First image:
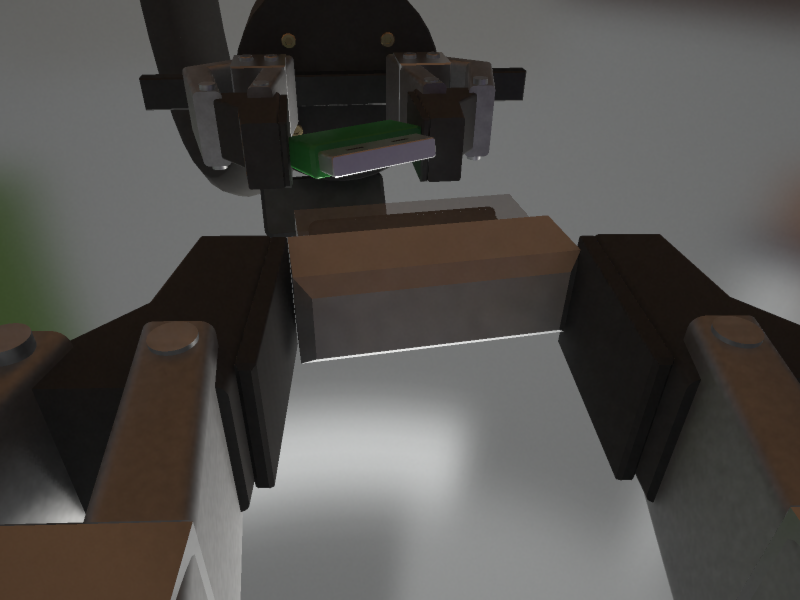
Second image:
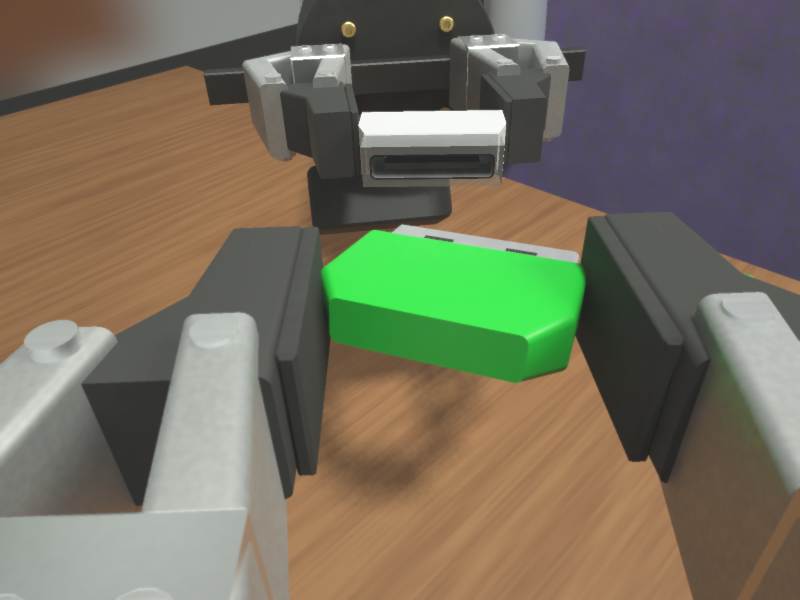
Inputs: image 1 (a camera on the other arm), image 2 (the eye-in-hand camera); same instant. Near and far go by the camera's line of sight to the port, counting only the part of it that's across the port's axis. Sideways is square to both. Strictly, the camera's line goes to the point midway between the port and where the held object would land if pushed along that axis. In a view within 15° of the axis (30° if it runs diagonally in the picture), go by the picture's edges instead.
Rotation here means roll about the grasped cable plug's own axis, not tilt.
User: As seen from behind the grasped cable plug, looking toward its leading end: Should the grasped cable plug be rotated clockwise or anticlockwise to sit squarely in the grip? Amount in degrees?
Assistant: 4° anticlockwise
